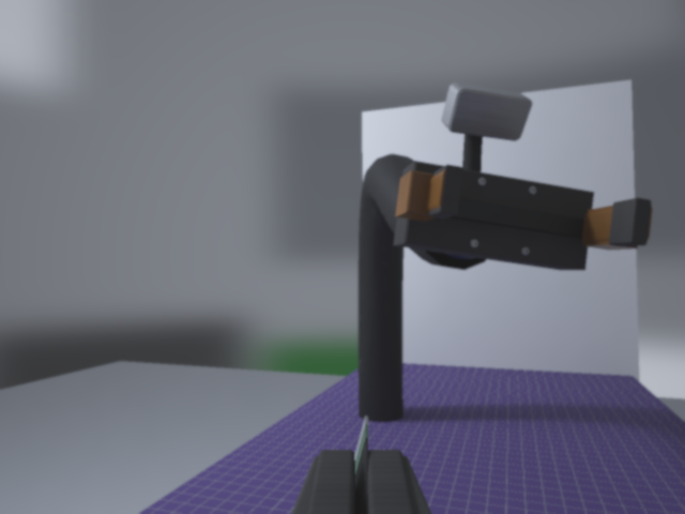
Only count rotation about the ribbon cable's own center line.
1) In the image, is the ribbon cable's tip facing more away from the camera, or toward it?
Away

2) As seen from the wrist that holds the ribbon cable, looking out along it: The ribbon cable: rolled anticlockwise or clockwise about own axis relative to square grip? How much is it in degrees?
14.5 degrees clockwise

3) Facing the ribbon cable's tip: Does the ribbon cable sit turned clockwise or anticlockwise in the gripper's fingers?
Anticlockwise

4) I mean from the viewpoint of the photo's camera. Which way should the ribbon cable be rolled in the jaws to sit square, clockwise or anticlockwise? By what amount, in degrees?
14.5 degrees anticlockwise

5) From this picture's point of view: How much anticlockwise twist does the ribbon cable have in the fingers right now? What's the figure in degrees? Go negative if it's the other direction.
-14.5
